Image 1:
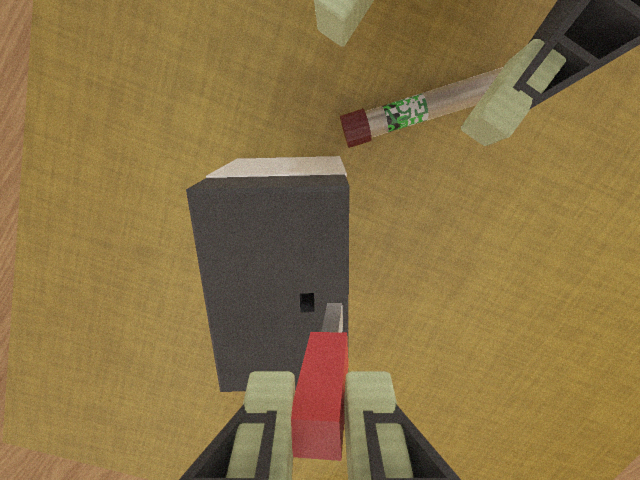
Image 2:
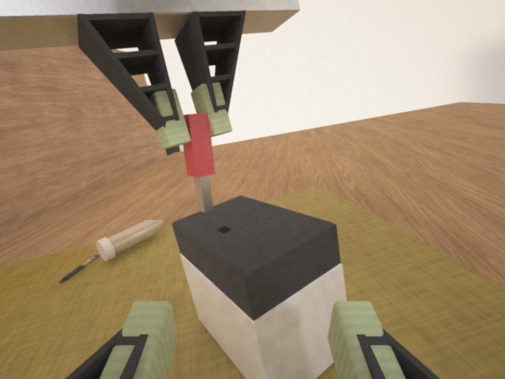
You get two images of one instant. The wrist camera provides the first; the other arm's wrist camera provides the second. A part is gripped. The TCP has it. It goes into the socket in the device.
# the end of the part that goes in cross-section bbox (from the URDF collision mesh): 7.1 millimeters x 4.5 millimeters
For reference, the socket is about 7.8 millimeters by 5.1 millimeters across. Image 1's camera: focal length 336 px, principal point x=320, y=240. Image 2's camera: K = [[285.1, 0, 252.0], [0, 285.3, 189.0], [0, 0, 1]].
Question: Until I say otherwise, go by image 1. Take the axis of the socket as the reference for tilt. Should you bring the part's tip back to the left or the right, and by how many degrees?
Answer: The left, 7°
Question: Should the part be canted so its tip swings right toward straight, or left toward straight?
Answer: Left
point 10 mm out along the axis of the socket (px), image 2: x=220, y=211
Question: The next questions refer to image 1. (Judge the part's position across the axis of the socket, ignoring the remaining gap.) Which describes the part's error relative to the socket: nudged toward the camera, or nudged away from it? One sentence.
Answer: It's nudged toward the camera.
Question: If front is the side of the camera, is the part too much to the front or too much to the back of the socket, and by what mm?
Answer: Too much to the front, 6 mm.
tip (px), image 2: x=205, y=210
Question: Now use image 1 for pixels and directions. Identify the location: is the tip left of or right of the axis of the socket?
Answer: right
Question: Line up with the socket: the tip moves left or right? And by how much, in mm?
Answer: left, 9 mm
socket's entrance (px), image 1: x=307, y=302
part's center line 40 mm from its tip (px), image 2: x=194, y=121
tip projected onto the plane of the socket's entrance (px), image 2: x=213, y=240
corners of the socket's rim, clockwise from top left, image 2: x=216, y=229, x=225, y=226, x=232, y=229, x=223, y=233
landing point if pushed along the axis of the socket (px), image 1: x=333, y=287
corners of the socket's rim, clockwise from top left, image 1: x=299, y=293, x=314, y=293, x=314, y=312, x=300, y=312
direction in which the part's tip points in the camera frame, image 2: [0.08, 0.97, 0.23]
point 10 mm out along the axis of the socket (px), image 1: x=305, y=319
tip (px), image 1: x=335, y=312
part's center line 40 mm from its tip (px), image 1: x=317, y=425
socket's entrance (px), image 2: x=224, y=229
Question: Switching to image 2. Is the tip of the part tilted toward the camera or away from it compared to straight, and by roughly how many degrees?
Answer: Toward the camera, 2°
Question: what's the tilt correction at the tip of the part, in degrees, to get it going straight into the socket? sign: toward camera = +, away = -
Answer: -2°
